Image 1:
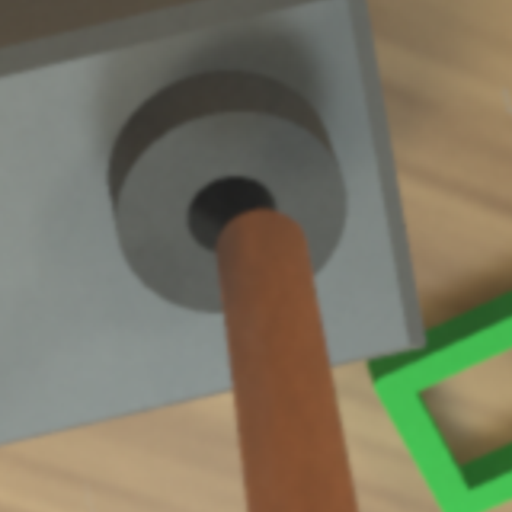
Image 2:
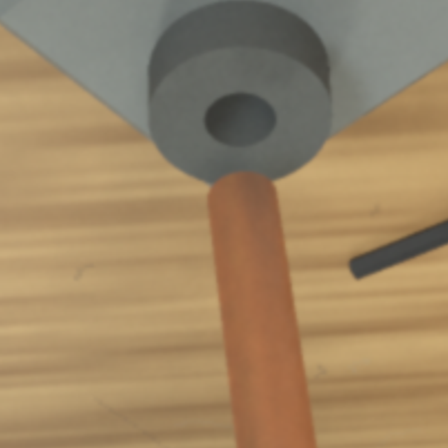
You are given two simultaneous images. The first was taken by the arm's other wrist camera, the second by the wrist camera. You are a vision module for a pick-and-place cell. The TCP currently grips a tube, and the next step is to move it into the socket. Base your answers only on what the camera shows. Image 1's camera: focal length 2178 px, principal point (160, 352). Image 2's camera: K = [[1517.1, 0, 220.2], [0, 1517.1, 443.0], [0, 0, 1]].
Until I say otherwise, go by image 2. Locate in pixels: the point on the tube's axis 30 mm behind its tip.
(271, 411)
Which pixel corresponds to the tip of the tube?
(242, 197)
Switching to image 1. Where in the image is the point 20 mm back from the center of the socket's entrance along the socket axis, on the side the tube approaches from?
(264, 338)
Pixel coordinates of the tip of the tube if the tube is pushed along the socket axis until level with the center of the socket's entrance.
(246, 194)
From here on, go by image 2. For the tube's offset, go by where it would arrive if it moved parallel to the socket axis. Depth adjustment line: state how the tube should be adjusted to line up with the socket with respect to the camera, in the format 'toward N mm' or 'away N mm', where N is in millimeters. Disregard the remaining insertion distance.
toward 2.5 mm
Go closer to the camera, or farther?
Closer.
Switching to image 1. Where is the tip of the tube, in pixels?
(261, 250)
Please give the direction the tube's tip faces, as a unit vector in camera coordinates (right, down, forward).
[-0.04, -0.53, 0.85]
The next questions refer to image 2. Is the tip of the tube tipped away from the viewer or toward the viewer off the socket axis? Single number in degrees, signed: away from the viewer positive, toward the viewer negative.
0.0
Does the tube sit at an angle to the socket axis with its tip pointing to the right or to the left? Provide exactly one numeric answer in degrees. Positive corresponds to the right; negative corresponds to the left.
-4.5
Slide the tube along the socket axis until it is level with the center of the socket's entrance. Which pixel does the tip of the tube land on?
(240, 136)
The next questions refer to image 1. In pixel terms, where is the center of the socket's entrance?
(232, 215)
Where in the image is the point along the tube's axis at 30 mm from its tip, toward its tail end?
(292, 447)
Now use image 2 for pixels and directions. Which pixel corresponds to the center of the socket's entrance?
(240, 120)
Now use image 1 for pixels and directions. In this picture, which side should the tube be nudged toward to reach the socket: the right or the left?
It should be nudged toward the left.
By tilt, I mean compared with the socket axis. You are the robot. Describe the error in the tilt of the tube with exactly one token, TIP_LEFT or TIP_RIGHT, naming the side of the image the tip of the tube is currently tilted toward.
TIP_RIGHT
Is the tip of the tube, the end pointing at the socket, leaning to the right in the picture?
Yes
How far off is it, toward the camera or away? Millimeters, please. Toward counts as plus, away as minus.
+1.8 mm
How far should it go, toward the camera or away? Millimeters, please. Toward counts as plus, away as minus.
-1.8 mm
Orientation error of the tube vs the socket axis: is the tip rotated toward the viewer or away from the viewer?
away
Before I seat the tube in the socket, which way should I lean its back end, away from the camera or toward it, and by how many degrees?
Away from the camera, by 3.1 degrees.
